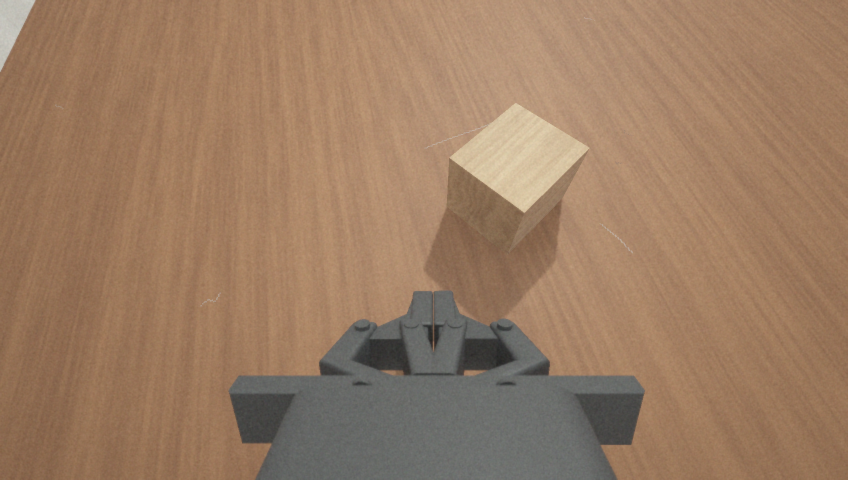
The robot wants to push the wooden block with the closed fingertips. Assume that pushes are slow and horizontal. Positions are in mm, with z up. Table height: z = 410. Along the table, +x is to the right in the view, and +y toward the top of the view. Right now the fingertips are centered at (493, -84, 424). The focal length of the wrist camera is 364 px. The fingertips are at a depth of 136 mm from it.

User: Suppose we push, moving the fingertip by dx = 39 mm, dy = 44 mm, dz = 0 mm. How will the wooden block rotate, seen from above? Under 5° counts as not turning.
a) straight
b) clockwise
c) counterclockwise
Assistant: c

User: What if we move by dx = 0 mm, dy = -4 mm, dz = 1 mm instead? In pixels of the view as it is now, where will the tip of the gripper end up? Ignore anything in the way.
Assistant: (433, 316)

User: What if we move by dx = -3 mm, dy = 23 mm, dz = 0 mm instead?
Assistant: (425, 252)
